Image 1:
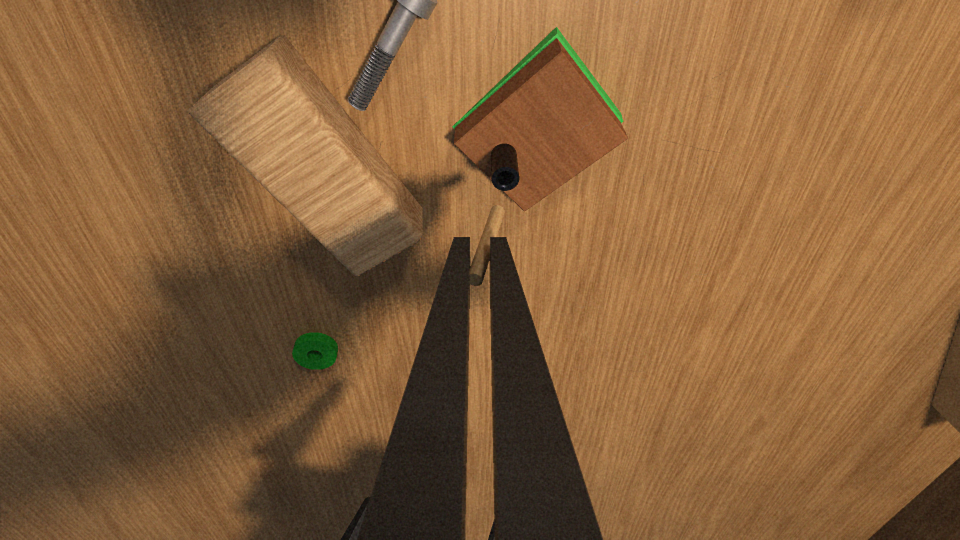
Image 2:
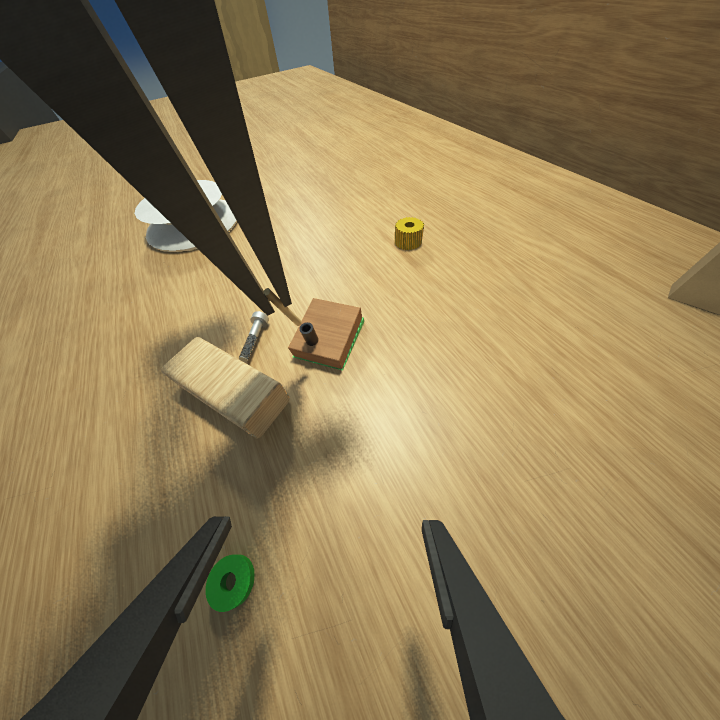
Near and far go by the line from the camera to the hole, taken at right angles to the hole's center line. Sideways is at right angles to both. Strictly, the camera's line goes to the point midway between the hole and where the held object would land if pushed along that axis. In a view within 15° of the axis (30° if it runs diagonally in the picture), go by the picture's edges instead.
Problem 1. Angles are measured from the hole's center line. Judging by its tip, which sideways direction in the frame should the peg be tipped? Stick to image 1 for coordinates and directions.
Left
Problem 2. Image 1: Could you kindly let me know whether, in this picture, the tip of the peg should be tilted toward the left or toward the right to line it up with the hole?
The tip should be tilted toward the left.
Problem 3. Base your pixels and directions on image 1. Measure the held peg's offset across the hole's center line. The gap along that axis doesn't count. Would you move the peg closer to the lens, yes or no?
Yes
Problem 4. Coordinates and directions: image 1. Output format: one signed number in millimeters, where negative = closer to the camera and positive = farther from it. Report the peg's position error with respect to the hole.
3.9
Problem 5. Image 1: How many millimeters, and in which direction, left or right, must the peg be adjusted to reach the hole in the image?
3.5 mm, right
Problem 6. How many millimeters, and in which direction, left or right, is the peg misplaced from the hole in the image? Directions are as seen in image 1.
3.5 mm, left
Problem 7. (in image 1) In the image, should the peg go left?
No
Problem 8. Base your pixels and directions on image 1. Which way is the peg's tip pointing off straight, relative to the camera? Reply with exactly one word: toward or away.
away
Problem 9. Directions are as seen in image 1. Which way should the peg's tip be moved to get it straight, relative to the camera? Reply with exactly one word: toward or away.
toward
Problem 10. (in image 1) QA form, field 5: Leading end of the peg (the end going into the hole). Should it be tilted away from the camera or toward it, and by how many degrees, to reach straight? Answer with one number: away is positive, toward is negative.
-2.0°
